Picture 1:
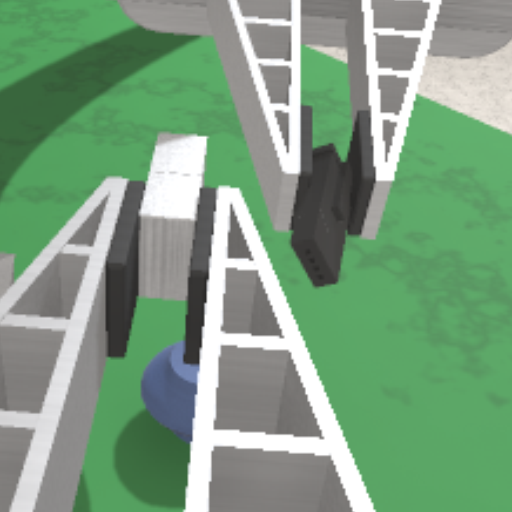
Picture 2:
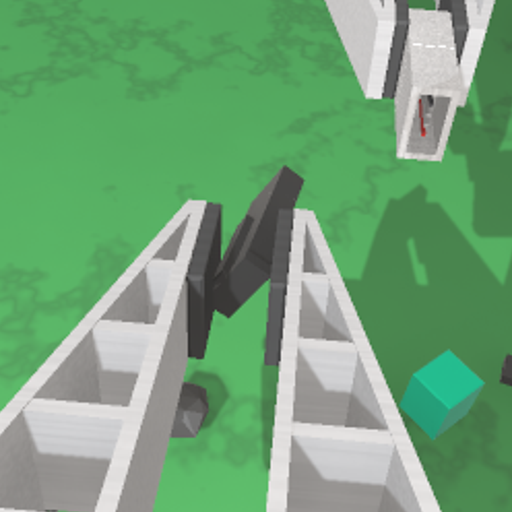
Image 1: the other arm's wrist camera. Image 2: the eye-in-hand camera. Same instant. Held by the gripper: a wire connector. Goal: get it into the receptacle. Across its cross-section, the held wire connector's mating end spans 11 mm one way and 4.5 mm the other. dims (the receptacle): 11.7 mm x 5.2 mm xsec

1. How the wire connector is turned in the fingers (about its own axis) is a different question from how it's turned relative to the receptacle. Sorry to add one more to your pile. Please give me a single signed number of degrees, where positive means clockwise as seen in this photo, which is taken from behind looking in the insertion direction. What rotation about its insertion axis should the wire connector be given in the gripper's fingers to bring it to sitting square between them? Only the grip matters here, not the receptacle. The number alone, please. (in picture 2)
-31
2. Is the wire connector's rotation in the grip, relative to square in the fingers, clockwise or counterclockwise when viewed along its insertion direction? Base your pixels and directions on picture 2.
Clockwise
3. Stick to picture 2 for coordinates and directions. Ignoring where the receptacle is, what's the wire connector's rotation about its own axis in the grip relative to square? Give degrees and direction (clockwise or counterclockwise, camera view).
31° clockwise
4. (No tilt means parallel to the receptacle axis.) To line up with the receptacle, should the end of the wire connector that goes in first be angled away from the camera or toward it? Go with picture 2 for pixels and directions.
toward
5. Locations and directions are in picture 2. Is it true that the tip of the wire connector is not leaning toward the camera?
Yes
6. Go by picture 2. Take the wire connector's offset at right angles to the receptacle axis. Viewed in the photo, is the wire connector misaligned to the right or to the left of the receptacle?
Left
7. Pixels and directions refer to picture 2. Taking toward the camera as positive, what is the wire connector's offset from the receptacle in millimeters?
-13.8 mm
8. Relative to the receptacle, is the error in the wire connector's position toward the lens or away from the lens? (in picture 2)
Away from the lens
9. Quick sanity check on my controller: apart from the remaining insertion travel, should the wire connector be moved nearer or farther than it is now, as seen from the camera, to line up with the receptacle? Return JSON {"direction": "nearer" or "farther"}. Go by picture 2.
{"direction": "nearer"}
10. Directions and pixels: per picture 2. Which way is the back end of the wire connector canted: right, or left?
It's canted left.
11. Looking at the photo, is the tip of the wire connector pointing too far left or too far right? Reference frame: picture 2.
It's pointing too far right.
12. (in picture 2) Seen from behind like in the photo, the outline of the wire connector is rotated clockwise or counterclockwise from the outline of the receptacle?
clockwise
